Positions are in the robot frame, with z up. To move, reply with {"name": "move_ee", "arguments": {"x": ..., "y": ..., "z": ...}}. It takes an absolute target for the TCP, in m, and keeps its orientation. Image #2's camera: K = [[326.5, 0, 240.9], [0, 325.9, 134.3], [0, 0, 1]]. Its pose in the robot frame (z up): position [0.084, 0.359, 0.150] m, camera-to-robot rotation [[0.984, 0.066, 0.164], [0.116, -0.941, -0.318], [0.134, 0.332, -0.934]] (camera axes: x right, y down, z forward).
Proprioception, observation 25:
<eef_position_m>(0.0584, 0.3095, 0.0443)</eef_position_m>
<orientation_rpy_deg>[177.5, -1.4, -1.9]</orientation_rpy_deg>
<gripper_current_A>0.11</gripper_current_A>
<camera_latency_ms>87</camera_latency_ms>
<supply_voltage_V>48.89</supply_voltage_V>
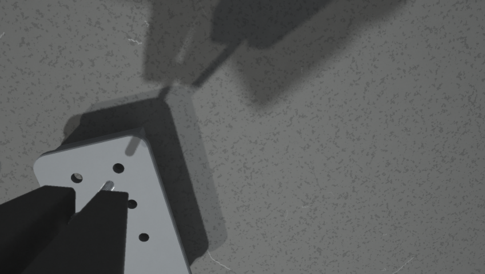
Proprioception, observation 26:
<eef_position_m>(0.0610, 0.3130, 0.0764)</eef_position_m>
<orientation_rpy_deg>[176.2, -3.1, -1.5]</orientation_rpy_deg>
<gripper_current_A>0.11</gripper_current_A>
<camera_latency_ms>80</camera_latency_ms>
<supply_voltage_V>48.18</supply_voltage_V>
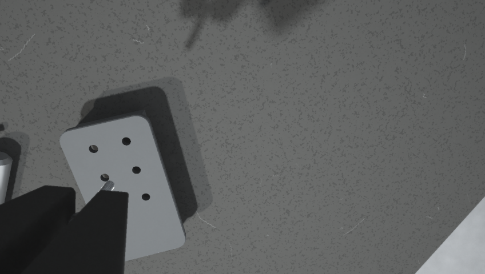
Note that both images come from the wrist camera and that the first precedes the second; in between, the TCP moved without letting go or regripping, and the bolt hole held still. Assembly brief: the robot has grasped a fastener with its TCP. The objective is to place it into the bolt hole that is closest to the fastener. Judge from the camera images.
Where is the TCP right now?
(0.0610, 0.3130, 0.0764)
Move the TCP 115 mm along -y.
{"name": "move_ee", "arguments": {"x": 0.0610, "y": 0.1980, "z": 0.0764}}
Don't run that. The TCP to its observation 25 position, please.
{"name": "move_ee", "arguments": {"x": 0.0584, "y": 0.3095, "z": 0.0443}}
